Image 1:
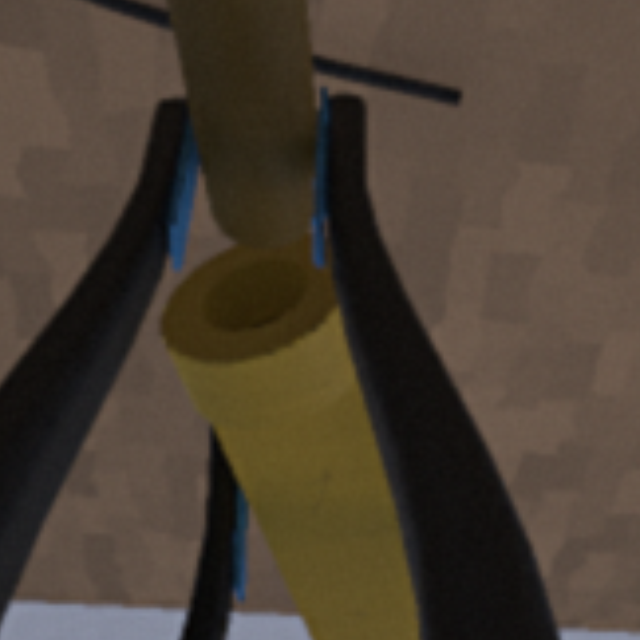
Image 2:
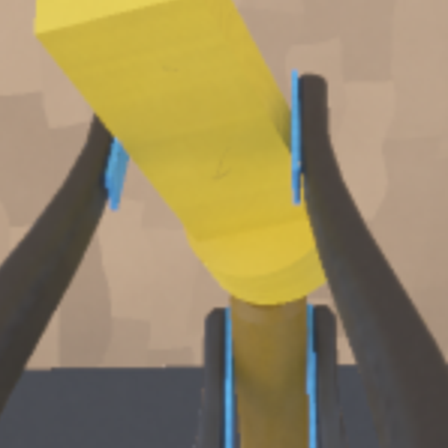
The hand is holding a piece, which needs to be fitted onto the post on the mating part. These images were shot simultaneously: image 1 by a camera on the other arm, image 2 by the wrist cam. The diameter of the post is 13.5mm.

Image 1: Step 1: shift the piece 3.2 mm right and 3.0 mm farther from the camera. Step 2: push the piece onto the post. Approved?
Not yet. Tilt the piece's rear end 10.8° left and 26.3° farther from the camera, pivoting on its leading end. Then make that move, and guide it straight on.
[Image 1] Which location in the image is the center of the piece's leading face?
(255, 293)
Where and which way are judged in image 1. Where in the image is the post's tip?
(268, 206)
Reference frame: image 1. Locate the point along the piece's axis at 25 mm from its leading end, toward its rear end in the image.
(315, 438)
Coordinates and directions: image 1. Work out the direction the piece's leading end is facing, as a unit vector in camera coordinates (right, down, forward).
[-0.28, -0.83, -0.49]
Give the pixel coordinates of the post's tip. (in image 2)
(267, 290)
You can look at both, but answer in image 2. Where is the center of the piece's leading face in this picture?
(279, 234)
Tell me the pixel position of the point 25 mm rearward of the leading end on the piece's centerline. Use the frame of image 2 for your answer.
(229, 157)
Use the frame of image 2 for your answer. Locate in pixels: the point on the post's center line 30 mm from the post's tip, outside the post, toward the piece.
(258, 146)
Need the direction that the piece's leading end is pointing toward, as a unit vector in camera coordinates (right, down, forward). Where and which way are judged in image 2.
[0.28, 0.55, 0.79]
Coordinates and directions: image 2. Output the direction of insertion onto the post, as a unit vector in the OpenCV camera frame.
[0.03, 0.86, 0.51]
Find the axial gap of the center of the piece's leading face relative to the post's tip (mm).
14.9
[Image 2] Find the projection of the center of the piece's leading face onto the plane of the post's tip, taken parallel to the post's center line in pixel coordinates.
(282, 303)
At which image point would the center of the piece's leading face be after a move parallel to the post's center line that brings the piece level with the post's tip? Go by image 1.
(244, 233)
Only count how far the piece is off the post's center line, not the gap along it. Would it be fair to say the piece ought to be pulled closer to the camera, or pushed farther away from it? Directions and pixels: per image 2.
pushed
